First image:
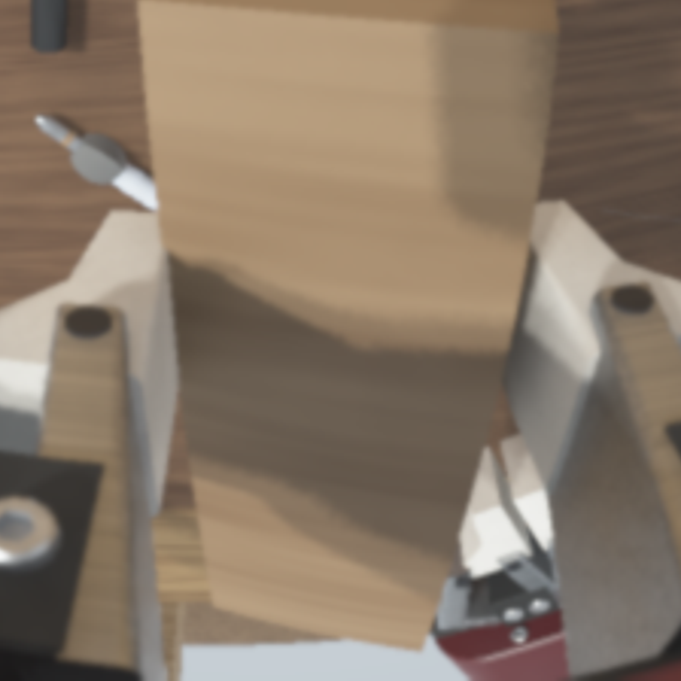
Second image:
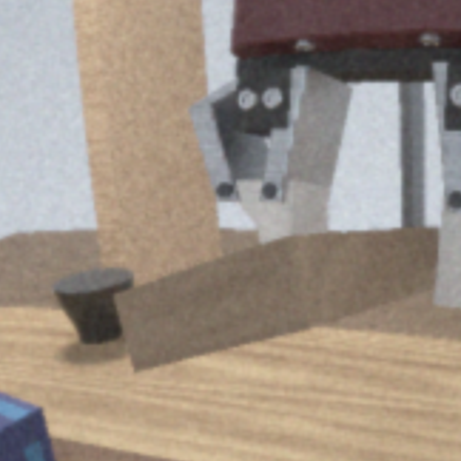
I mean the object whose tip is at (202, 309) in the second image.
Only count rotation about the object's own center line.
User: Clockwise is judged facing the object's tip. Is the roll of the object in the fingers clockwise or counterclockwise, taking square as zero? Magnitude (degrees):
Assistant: Counterclockwise, 18.6°
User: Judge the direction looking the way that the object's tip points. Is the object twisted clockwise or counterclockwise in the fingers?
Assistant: Clockwise
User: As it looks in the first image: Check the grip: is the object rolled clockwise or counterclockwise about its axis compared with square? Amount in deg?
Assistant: Clockwise, 18.6°
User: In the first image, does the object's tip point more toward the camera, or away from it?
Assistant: Away
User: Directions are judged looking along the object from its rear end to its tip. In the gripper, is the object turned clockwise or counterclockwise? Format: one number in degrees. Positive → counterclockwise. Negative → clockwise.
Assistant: -18.6
